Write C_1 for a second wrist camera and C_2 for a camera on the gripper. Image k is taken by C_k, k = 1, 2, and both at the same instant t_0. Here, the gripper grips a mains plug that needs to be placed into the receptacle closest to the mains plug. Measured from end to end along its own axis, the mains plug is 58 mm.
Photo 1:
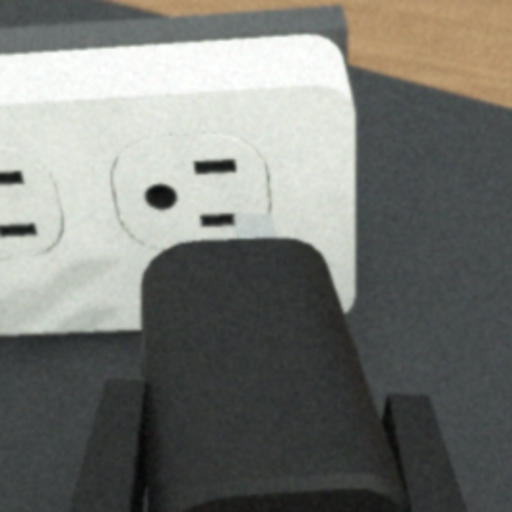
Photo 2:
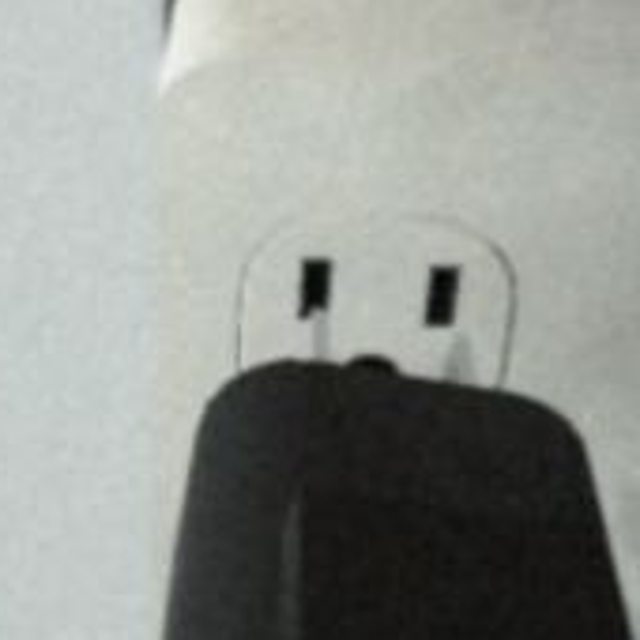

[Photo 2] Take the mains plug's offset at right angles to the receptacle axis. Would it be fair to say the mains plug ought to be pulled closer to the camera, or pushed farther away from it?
pushed
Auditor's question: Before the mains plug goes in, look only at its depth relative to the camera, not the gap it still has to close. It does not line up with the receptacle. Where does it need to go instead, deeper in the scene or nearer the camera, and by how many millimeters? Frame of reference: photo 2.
Deeper in the scene, 6.1 mm
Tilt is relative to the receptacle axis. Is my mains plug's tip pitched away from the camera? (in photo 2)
Yes.
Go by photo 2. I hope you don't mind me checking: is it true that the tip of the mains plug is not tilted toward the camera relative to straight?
Yes
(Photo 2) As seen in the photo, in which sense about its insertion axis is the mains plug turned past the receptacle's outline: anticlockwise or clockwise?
clockwise
